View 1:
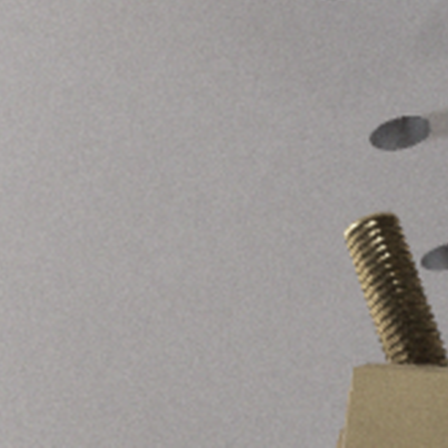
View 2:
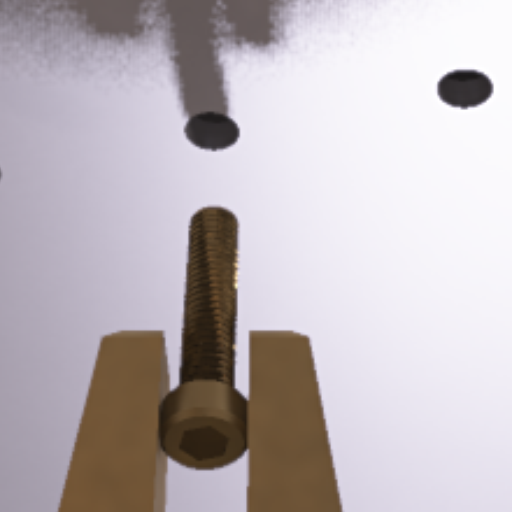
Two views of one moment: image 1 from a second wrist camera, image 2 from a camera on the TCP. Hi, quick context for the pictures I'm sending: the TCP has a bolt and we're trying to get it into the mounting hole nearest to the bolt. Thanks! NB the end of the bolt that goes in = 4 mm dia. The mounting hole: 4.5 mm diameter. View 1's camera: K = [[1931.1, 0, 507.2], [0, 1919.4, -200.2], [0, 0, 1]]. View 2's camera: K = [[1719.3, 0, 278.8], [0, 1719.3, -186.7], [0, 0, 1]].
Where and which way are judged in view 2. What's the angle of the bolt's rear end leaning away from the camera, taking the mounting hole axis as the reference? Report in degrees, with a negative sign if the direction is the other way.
-6.8

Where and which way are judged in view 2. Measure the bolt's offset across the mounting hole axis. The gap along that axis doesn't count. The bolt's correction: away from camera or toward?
Toward the camera.

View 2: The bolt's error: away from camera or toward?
Away from the camera.

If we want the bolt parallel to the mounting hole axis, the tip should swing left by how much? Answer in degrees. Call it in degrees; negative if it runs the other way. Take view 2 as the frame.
-2.0

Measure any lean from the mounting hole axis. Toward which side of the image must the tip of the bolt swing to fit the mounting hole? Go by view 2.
Right

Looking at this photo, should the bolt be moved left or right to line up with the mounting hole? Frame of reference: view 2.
It should be moved left.
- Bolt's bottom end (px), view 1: [370, 225]
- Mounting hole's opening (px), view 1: [401, 133]
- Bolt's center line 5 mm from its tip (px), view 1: [393, 291]
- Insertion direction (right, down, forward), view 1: [-0.24, -0.75, 0.62]
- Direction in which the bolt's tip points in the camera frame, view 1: [-0.35, -0.76, 0.55]
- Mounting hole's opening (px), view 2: [212, 131]
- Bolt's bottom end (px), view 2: [214, 223]
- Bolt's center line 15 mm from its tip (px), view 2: [207, 374]
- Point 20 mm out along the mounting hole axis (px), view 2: [190, 344]
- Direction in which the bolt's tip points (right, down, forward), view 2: [0.00, -0.50, 0.86]
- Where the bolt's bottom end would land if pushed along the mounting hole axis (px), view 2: [220, 161]
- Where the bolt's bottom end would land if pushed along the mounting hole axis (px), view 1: [352, 144]
